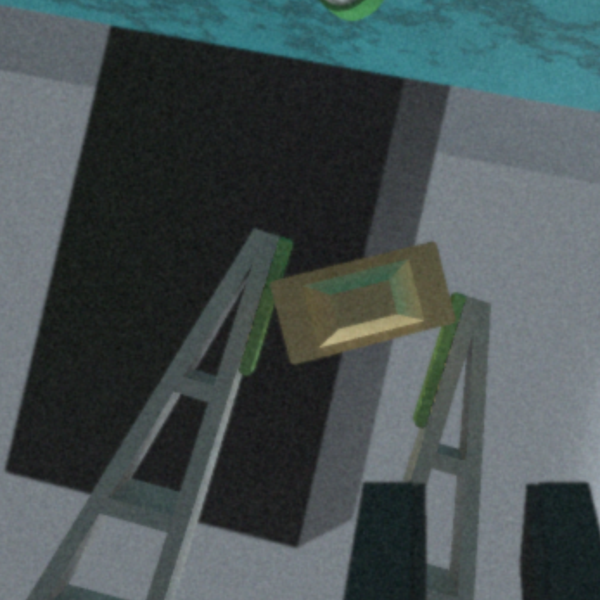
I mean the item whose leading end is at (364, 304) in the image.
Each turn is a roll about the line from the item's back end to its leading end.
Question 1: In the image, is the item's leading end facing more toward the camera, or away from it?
toward

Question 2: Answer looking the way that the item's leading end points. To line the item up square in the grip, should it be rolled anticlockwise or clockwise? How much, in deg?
anticlockwise, 32 degrees

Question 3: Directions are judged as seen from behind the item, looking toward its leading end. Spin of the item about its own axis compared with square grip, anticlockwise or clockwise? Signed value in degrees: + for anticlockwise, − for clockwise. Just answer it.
-32

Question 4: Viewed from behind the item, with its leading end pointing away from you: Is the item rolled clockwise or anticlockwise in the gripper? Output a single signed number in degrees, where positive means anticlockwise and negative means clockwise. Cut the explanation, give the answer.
-32

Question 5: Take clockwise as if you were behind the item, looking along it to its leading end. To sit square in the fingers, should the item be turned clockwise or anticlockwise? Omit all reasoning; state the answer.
anticlockwise
